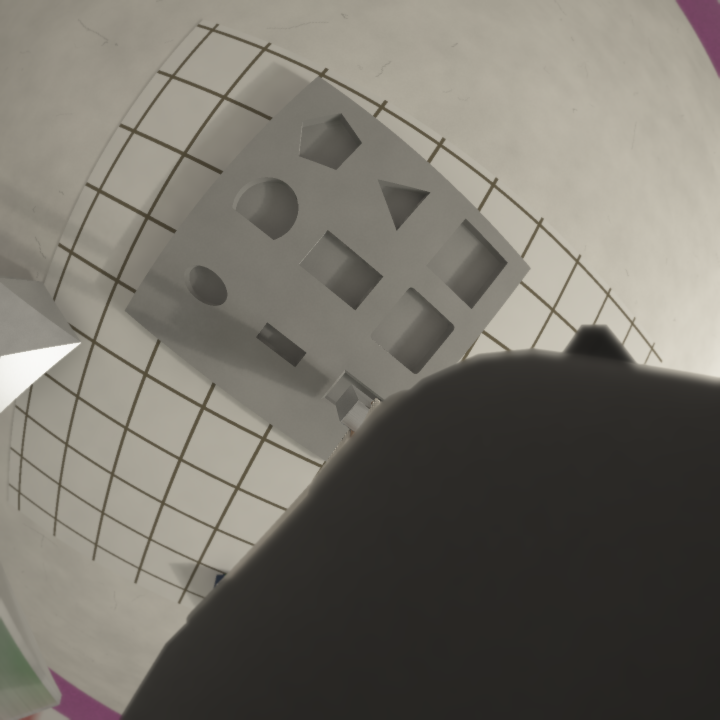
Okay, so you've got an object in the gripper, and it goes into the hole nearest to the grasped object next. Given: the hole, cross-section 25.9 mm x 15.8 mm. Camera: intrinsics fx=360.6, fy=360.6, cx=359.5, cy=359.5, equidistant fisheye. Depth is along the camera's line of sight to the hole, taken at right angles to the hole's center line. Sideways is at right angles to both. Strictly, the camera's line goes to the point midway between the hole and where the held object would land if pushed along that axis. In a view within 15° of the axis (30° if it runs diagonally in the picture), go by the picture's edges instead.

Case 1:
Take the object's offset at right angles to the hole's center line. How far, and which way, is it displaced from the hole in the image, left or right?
1.5 mm right
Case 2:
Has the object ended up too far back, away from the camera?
No
